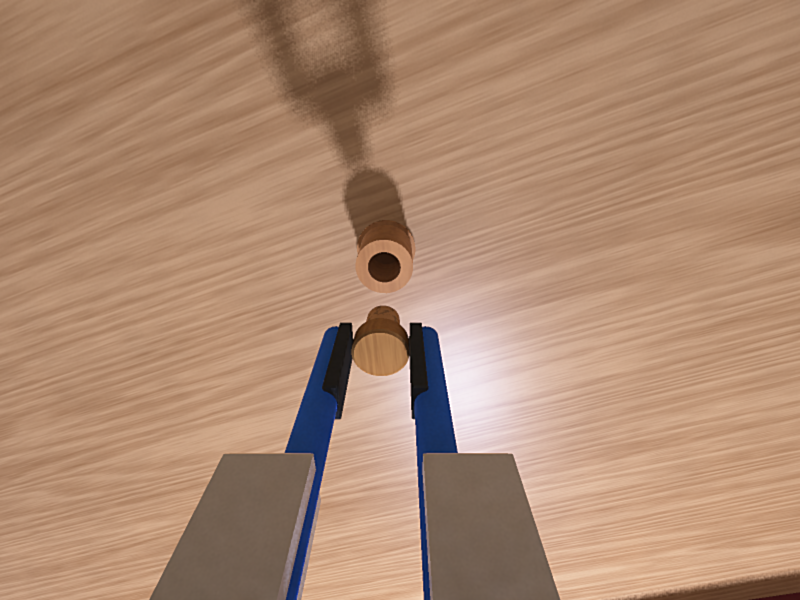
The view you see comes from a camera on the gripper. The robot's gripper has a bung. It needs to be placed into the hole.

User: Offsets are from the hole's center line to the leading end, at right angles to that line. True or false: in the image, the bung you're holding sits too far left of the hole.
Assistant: False

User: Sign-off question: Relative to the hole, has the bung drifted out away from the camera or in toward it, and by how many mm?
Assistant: Out away from the camera, 11 mm
